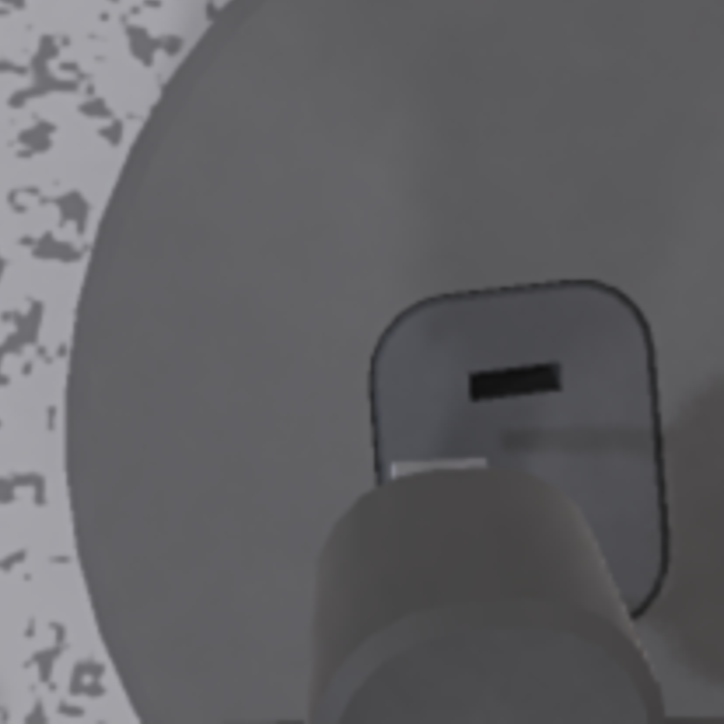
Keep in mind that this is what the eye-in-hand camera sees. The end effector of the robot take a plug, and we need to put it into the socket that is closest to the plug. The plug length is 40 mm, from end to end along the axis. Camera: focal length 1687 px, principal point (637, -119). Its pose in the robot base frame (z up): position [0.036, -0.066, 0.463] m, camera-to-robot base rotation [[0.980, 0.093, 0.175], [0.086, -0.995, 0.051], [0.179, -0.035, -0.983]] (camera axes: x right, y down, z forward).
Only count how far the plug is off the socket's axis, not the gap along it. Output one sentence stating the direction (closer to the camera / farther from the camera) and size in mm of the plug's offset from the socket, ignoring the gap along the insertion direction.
The plug is 1.9 mm farther from the camera.
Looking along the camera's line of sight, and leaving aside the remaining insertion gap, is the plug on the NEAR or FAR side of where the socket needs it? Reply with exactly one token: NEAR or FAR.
FAR
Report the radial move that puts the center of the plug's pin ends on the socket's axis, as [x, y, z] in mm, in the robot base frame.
[6.4, 4.3, 0.0]
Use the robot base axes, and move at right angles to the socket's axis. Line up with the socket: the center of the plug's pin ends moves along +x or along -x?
+x
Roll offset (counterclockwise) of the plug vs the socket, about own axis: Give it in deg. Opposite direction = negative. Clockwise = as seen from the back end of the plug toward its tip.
-5
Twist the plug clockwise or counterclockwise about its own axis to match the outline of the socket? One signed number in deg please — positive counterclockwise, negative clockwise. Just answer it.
5
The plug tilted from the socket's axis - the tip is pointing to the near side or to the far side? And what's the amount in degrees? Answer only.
0°
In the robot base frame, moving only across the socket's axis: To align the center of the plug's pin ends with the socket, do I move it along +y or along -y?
+y
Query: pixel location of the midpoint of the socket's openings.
(521, 466)
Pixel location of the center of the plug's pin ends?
(438, 561)
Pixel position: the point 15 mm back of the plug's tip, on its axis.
(454, 650)
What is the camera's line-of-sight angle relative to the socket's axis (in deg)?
18
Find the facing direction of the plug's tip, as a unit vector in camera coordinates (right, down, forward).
[-0.18, 0.03, 0.98]
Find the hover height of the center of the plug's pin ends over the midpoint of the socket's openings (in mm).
8.0
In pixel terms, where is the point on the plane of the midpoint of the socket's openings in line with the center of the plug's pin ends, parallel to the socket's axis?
(431, 522)
